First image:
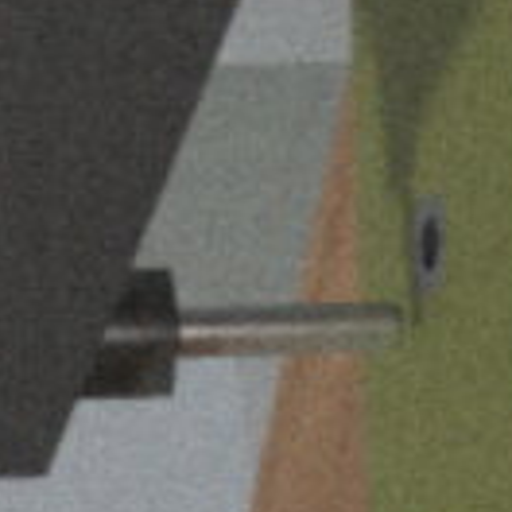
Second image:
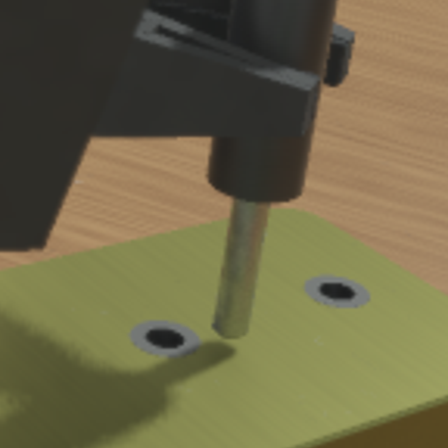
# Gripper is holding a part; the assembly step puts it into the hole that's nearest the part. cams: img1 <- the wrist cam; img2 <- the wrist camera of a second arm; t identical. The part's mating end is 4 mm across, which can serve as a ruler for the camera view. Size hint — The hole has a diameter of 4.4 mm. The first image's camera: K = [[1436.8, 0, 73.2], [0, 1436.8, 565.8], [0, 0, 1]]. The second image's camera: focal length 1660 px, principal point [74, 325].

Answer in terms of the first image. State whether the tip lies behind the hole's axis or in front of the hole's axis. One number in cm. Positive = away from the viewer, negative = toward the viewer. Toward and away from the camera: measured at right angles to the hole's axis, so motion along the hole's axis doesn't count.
0.29
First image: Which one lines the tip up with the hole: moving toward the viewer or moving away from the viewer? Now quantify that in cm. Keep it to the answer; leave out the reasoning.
0.29 cm toward
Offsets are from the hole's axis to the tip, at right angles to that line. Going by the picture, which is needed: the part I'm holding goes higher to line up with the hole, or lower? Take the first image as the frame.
higher
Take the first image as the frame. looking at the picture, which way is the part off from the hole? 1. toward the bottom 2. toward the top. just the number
1
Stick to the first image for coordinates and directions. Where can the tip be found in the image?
[399, 326]
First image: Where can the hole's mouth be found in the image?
[430, 243]
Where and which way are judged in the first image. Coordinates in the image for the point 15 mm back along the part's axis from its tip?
[208, 331]
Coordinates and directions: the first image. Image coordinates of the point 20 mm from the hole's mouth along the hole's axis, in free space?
[166, 249]
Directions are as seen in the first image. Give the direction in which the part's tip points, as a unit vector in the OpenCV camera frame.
[1.00, -0.03, 0.04]
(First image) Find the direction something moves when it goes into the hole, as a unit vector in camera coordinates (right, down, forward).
[1.00, -0.03, 0.04]
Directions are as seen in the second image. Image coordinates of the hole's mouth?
[164, 338]
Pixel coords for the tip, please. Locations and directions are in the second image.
[229, 332]
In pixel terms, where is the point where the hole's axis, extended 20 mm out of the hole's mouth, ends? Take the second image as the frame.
[189, 171]
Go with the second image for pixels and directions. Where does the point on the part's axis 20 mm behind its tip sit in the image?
[257, 164]
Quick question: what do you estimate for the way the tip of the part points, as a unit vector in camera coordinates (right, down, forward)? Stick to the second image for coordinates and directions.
[-0.10, 0.86, 0.50]
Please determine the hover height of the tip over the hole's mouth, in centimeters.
0.15
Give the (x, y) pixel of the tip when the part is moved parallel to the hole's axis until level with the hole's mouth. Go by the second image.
[227, 344]
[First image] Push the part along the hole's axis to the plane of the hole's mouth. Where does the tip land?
[418, 326]
